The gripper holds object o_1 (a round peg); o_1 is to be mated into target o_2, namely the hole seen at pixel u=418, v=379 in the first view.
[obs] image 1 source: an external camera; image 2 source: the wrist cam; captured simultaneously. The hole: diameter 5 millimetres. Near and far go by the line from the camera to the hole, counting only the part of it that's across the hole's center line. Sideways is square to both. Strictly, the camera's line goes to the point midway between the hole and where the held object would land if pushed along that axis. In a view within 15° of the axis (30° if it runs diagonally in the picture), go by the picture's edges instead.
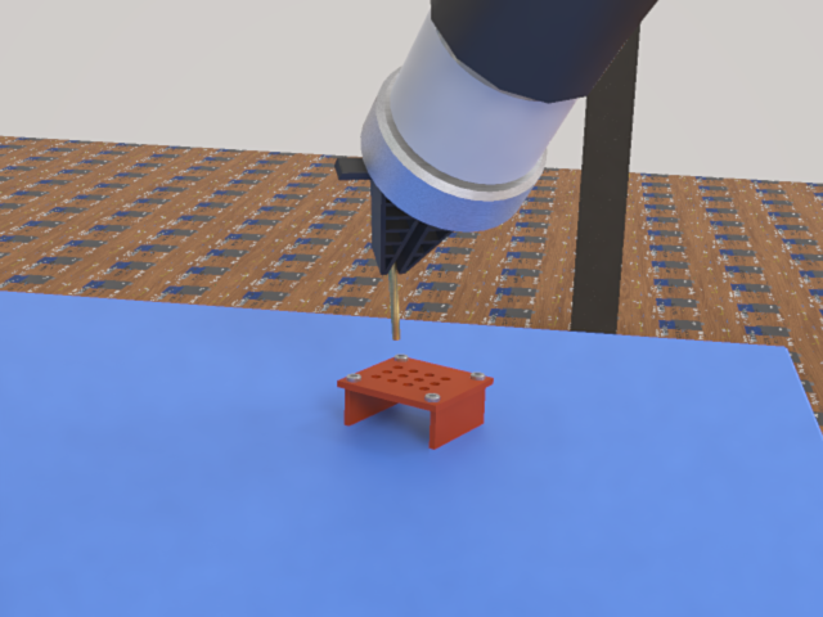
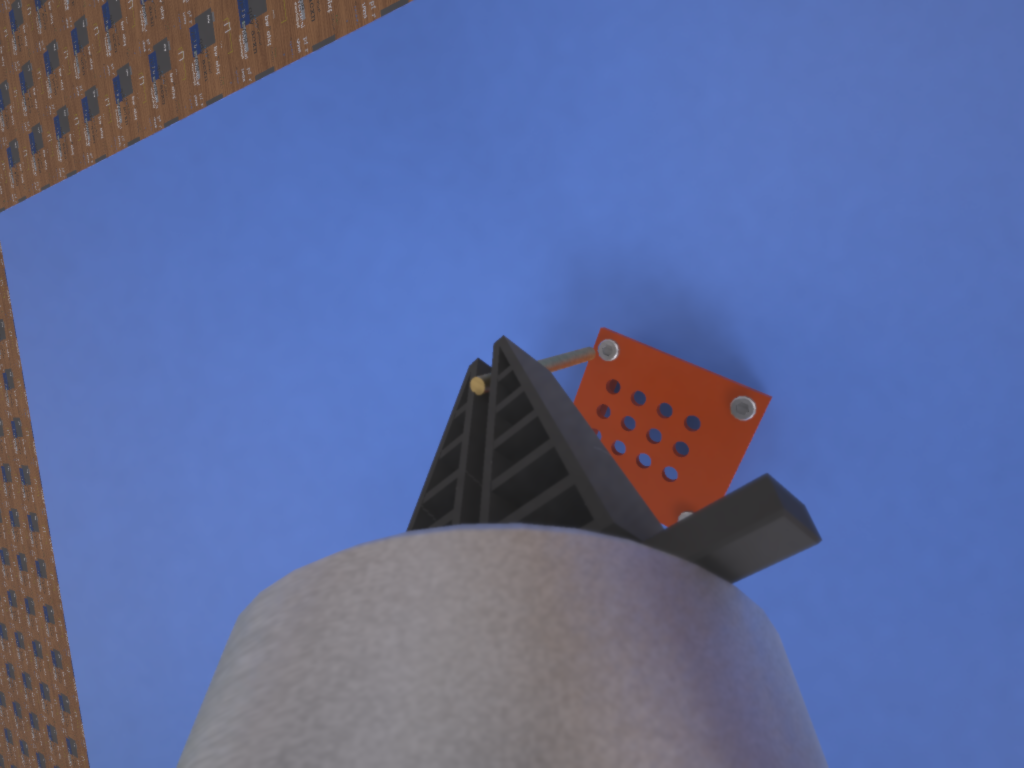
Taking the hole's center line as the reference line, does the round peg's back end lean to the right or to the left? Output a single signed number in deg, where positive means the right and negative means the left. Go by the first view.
-5
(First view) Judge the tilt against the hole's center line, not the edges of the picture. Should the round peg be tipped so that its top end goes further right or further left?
right
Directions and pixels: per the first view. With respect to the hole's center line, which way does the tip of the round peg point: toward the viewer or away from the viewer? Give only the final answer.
away
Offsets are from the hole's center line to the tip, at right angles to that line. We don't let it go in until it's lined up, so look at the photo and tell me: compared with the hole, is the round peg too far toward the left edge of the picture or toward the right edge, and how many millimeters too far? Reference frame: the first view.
Toward the left edge, 11.3 mm
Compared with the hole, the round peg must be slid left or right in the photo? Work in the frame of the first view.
Right
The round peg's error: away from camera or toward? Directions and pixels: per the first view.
Away from the camera.
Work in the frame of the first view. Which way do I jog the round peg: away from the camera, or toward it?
toward
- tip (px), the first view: (396, 339)
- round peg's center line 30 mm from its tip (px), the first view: (393, 279)
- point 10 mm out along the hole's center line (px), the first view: (419, 359)
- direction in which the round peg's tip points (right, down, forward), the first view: [0.05, 0.95, 0.31]
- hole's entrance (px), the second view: (653, 436)
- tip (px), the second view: (589, 353)
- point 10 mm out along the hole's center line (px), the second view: (643, 443)
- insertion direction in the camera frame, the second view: [0.52, -0.12, 0.85]
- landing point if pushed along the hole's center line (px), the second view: (602, 350)
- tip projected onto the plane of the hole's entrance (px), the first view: (395, 359)
